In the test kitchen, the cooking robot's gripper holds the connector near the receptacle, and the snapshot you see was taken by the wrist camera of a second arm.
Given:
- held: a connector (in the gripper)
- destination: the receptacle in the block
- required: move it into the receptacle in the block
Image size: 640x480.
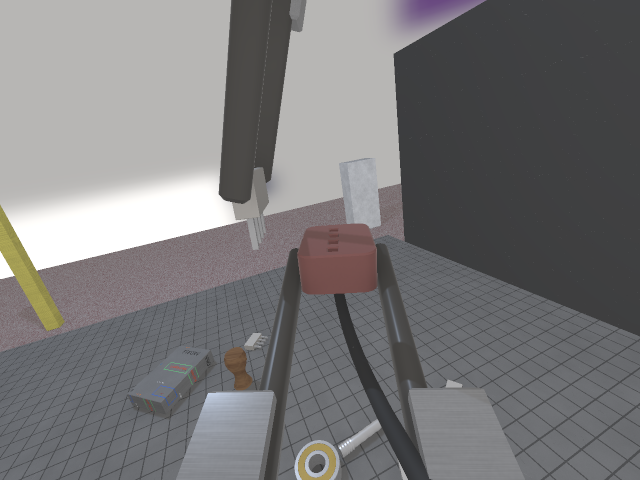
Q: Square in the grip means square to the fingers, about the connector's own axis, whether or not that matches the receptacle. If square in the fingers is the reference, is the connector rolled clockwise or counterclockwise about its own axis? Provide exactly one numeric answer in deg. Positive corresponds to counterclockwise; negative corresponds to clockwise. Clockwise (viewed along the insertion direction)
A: 5
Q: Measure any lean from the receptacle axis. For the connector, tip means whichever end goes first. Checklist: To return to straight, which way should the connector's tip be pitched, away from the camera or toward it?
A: The tip should be pitched 3° away from the camera.
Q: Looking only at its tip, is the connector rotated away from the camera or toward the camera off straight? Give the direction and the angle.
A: Toward the camera, 3°
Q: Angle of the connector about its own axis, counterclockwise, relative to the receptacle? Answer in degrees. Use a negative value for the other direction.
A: 8
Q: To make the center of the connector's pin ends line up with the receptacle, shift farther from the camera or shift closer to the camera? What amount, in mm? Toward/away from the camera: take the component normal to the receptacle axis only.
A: Closer, 8.0 mm
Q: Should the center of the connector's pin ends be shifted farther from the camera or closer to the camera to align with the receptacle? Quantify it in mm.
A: Closer, 8.0 mm
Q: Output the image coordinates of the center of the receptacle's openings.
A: [333, 238]
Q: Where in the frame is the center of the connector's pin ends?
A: [260, 239]
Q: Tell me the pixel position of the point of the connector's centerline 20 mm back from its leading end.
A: [251, 194]
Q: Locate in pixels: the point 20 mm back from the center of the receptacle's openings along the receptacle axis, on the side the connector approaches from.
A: [329, 192]
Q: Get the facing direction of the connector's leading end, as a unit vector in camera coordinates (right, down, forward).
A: [0.11, 0.95, 0.30]
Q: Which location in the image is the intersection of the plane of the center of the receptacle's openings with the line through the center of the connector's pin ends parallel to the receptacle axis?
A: [260, 241]
